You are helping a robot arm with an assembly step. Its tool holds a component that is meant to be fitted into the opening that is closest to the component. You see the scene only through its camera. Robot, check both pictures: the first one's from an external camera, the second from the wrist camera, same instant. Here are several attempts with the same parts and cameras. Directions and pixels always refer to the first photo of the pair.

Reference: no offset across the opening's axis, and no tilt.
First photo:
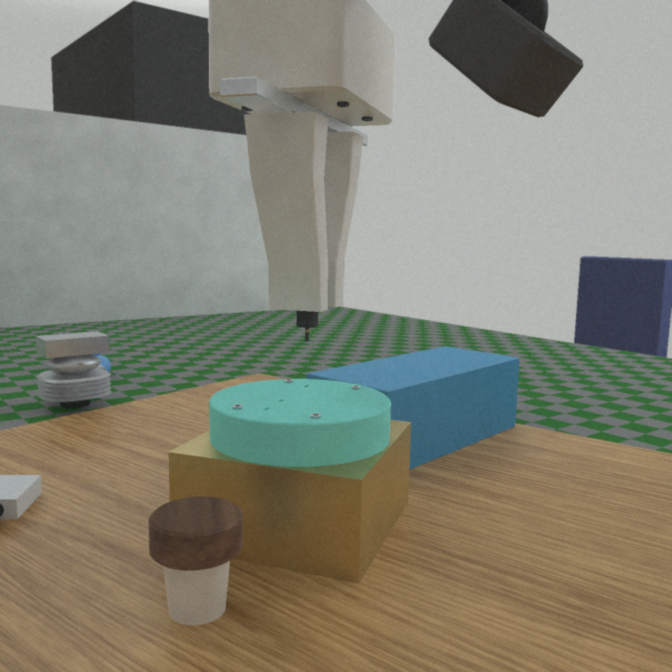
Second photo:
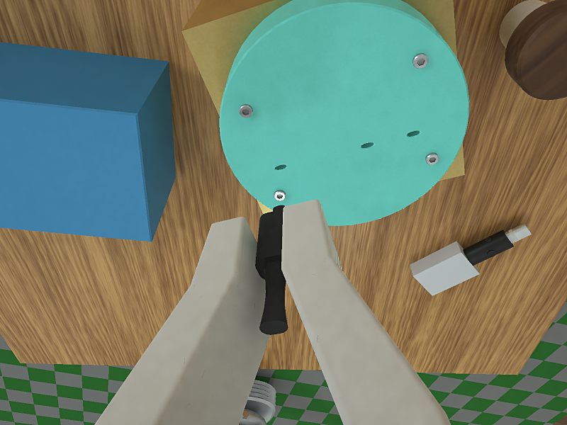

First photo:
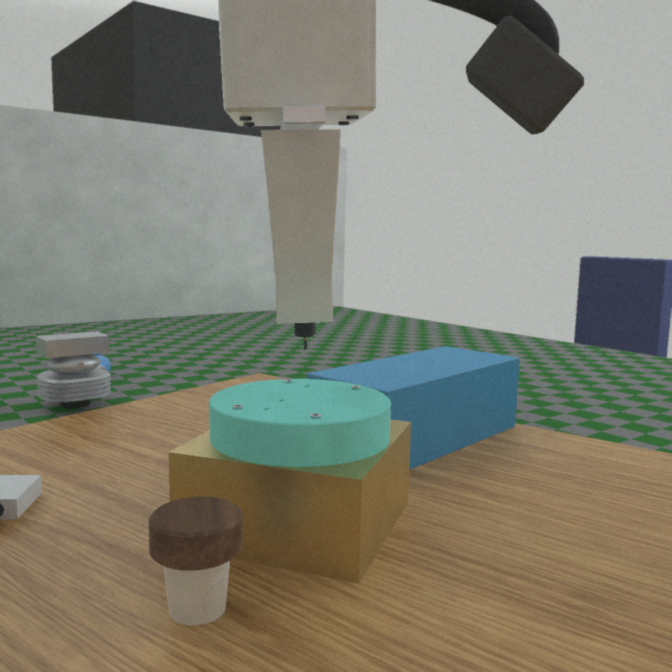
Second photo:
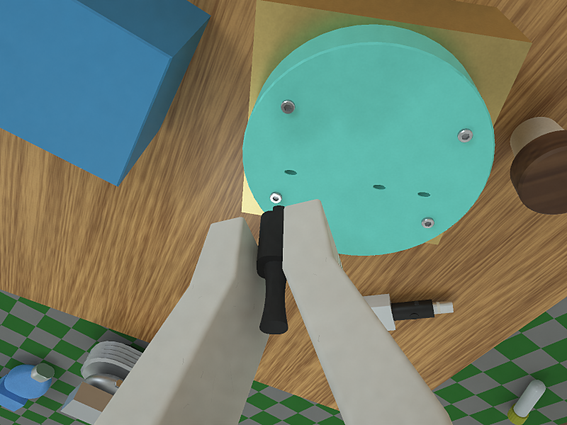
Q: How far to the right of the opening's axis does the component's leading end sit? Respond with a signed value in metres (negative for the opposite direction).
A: -0.0006
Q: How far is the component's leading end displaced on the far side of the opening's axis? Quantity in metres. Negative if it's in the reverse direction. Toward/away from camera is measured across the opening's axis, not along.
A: 0.0018
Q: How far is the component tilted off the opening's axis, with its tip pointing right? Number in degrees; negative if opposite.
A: 2
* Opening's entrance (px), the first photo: (306, 386)

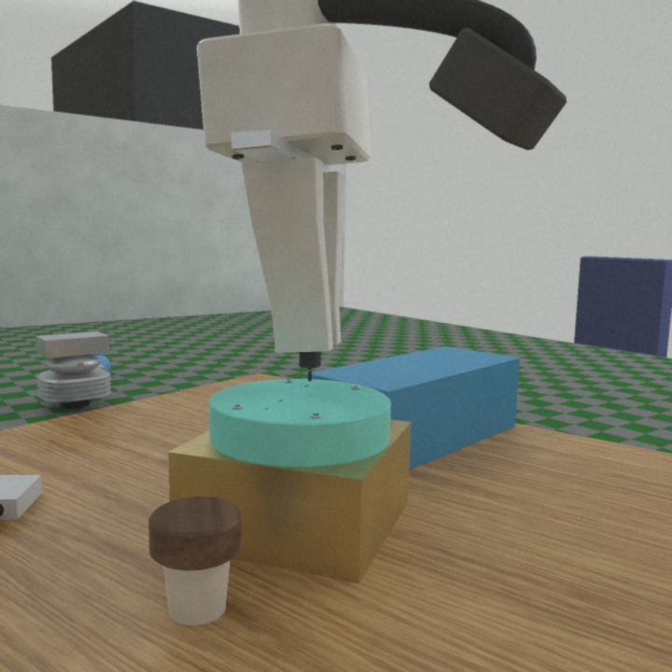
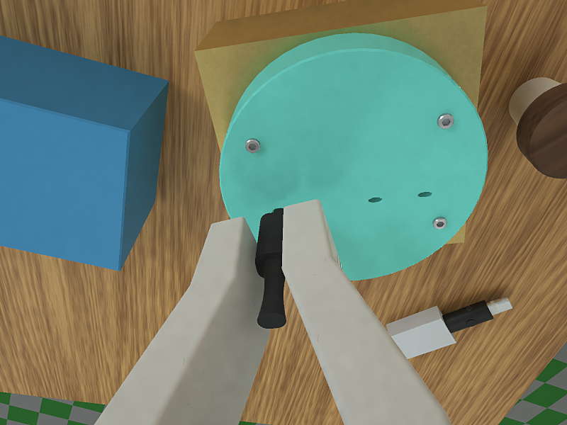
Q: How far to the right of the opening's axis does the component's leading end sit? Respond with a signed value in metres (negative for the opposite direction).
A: 0.0016
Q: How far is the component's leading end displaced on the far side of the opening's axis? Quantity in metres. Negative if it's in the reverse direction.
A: -0.0012
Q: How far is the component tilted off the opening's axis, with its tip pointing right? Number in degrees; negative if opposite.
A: 0
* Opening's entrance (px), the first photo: (306, 386)

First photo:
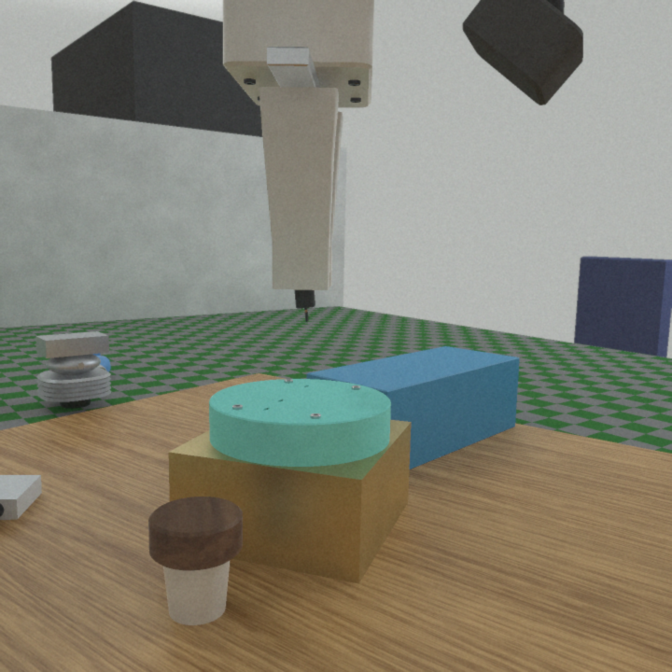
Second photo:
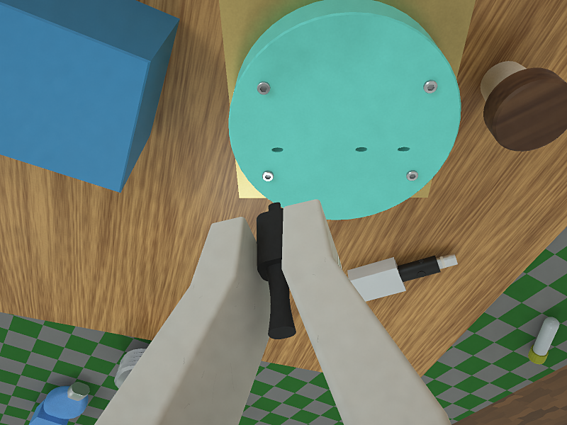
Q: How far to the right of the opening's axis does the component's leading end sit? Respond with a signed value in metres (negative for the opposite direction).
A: -0.0001
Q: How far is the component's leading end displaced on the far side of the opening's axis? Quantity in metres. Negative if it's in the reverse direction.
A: 0.0000
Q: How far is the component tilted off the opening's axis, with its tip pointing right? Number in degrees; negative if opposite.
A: 6
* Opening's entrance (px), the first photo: (306, 386)

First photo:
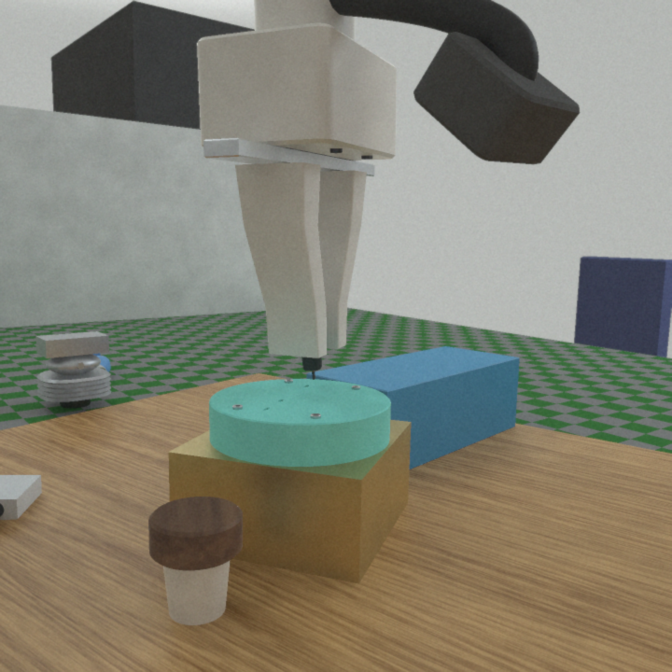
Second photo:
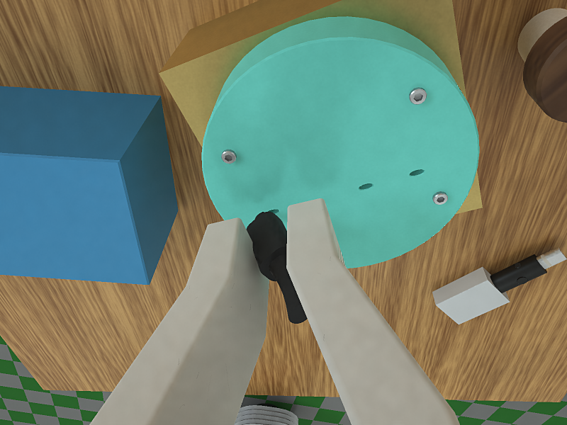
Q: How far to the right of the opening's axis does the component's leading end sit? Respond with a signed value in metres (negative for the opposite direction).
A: 0.0034
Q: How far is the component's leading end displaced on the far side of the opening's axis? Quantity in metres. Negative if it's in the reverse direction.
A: 0.0019
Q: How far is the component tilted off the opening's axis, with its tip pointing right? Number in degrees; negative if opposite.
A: 6
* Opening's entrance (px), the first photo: (306, 386)

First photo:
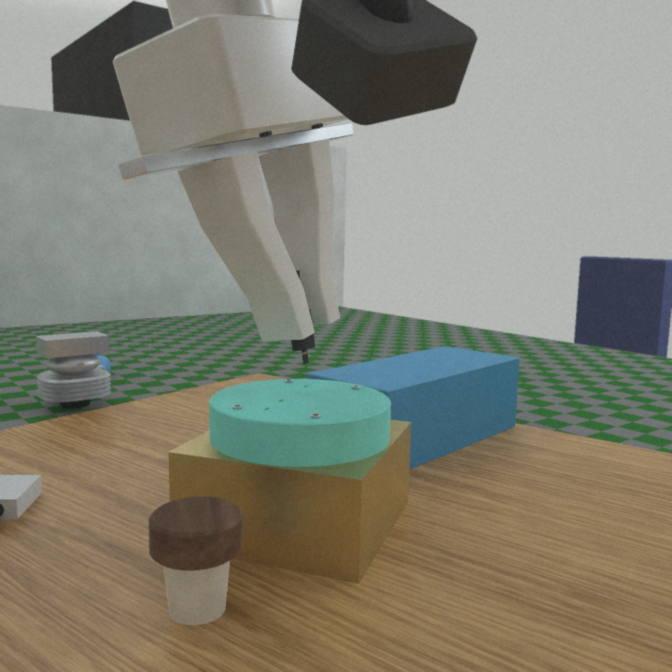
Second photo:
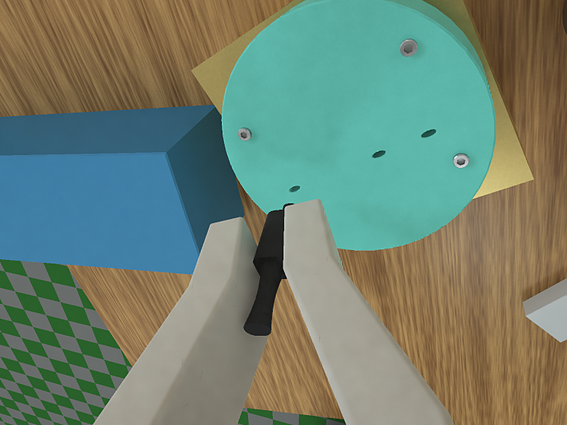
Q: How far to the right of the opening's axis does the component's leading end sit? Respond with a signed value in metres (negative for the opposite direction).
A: -0.0002
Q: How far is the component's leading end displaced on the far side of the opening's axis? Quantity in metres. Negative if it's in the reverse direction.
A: -0.0019
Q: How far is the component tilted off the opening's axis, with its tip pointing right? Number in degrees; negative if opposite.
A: 9
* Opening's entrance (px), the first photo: (306, 386)
